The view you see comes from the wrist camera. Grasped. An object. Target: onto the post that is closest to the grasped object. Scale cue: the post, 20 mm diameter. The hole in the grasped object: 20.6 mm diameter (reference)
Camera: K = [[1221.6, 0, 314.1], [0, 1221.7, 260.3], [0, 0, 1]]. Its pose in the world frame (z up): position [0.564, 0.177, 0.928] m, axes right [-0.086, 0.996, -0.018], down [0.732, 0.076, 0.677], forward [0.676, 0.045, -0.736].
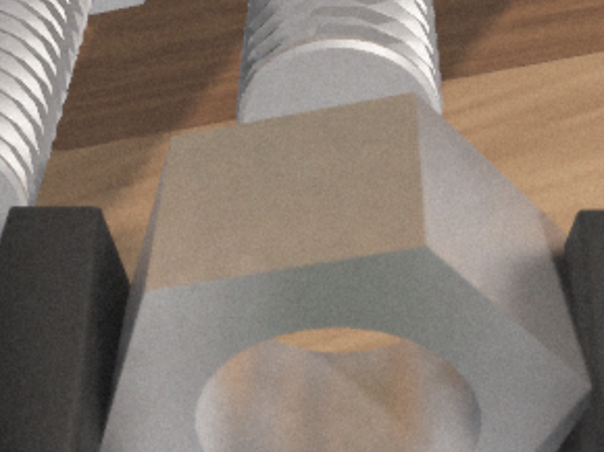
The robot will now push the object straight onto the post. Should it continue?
Yes. It's lined up and straight, so push it straight on.

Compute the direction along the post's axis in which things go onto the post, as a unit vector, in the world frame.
[0.00, 0.00, -1.00]

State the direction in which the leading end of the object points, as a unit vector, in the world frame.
[0.00, 0.00, -1.00]

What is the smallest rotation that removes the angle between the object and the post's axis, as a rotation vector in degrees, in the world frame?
[0, 0, 0]

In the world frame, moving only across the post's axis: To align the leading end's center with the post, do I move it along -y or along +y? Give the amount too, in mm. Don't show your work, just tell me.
0.0 mm

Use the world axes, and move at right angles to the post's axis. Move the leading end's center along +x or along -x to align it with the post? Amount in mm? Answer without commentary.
0.2 mm +x
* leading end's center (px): [338, 267]
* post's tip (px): [339, 129]
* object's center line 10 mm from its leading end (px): [338, 356]
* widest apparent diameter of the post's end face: 192 px
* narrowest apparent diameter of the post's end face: 155 px
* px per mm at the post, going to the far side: 8.6
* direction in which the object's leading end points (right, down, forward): [0.02, -0.68, 0.74]
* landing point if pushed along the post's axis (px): [339, 127]
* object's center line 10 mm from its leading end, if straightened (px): [338, 356]
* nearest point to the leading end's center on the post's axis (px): [338, 269]
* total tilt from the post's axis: 0 degrees
